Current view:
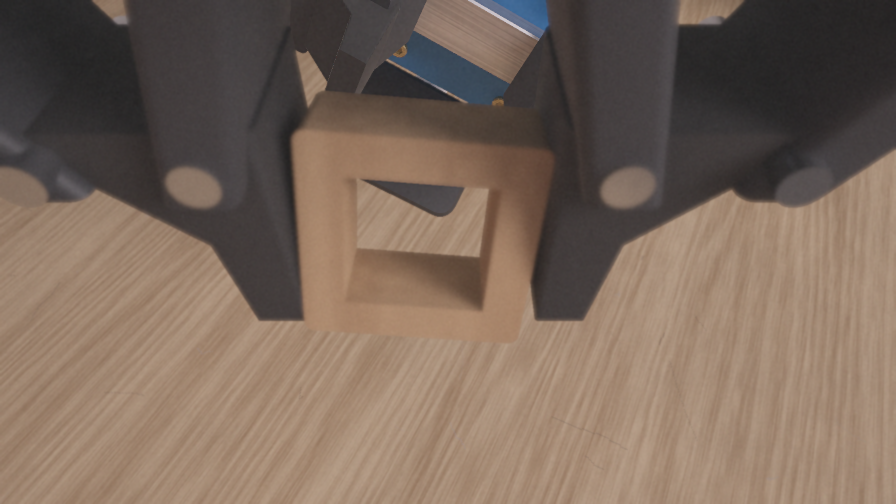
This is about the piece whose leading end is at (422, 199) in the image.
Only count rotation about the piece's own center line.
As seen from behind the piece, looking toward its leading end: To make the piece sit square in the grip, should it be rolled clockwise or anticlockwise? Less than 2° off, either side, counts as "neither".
anticlockwise
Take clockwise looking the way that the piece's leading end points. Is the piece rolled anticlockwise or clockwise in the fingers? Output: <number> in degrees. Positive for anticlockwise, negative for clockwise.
-5
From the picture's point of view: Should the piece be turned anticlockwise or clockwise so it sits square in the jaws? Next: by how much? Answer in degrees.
5° anticlockwise
